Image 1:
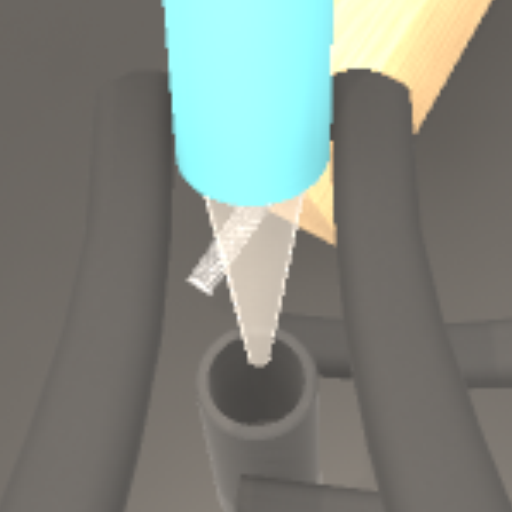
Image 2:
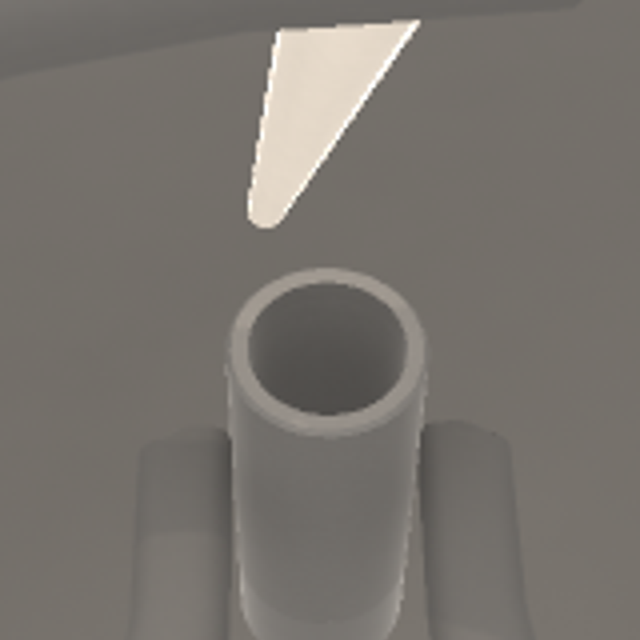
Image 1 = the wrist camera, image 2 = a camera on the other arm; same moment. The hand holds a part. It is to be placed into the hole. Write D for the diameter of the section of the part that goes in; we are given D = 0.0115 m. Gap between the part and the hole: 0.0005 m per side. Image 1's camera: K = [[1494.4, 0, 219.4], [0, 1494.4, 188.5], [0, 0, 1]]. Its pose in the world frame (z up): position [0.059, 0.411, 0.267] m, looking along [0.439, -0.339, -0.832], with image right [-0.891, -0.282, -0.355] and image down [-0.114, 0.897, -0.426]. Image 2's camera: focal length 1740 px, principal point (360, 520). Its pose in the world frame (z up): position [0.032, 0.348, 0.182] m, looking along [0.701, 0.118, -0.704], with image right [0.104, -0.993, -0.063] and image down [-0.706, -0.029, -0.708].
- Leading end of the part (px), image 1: (259, 358)
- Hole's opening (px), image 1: (256, 379)
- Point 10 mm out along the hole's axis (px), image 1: (252, 349)
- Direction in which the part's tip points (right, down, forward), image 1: [0.04, 0.71, 0.71]
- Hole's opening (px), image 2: (327, 347)
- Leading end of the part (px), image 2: (263, 214)
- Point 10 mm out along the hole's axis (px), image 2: (329, 269)
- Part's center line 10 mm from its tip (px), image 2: (305, 114)
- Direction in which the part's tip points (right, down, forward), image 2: [-0.30, 0.49, 0.82]
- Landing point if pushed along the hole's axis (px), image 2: (268, 369)
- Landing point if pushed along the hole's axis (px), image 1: (265, 416)

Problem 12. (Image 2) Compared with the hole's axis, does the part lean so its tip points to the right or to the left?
Left

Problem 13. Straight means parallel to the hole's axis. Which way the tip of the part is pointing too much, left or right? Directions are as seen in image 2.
It points too much to the left.

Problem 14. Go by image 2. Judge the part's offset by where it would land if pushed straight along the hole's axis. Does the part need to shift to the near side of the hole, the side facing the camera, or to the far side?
far

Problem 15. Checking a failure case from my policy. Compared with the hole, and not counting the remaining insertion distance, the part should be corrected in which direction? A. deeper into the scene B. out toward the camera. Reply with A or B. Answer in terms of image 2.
A

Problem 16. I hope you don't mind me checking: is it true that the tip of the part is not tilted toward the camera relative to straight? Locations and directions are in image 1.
No

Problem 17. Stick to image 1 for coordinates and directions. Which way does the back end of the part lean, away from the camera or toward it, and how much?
Away from the camera, 15.8 degrees.

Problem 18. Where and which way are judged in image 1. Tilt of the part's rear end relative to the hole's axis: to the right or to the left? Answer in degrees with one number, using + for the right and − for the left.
+3.0
